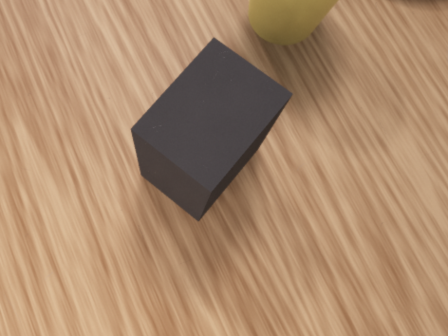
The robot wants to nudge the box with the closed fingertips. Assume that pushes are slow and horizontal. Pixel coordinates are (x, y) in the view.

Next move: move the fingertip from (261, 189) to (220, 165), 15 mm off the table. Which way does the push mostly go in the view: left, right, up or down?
left

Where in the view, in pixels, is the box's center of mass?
(205, 140)

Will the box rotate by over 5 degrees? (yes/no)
no
